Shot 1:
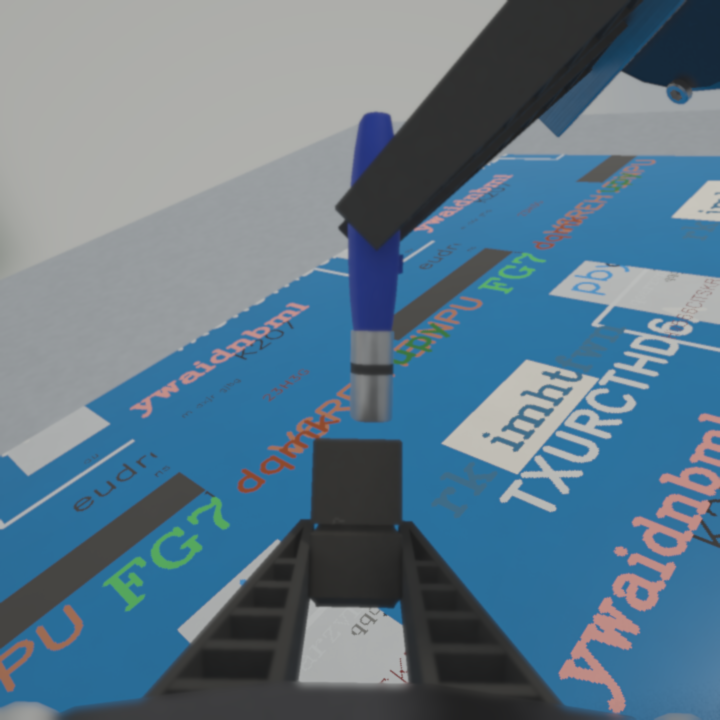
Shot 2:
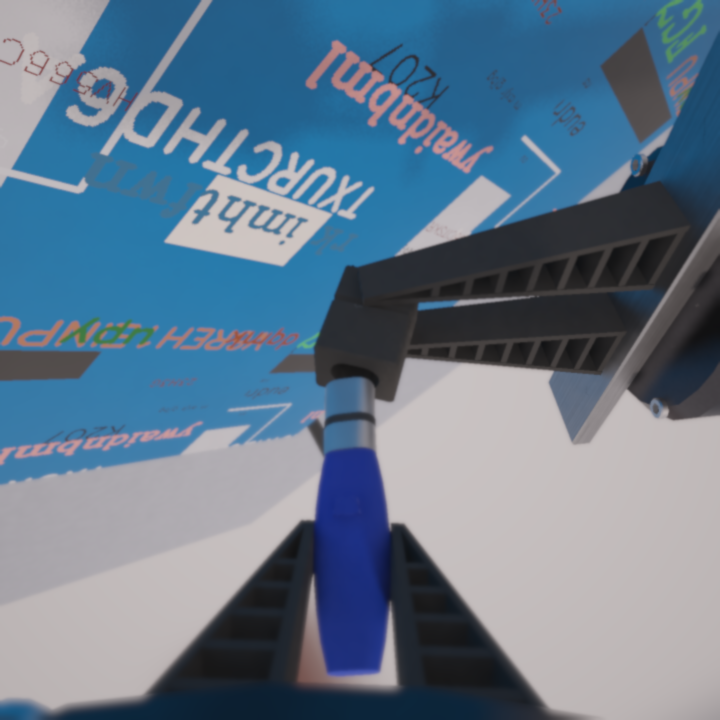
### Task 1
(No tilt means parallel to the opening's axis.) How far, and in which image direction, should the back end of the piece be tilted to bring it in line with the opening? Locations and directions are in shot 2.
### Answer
16° to the left
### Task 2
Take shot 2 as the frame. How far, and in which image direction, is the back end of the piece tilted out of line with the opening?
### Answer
16° to the right
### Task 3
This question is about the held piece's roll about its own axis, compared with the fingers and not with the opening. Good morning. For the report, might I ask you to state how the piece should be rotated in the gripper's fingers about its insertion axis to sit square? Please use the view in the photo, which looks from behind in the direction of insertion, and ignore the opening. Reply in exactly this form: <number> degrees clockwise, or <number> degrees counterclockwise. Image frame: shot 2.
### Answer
12 degrees clockwise
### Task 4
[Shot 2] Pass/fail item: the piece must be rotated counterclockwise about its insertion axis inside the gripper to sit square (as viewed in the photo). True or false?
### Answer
False
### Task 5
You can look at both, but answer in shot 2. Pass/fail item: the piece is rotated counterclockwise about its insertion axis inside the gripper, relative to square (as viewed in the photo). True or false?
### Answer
True
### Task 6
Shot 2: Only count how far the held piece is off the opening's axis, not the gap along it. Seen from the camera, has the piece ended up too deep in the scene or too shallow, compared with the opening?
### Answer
Too shallow
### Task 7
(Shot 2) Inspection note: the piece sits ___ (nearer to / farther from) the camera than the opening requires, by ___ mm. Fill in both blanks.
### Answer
Nearer to, 2.1 mm
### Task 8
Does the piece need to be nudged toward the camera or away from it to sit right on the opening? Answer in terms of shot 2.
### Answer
Away from it
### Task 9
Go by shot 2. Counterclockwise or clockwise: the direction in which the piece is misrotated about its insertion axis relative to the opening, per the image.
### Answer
counterclockwise
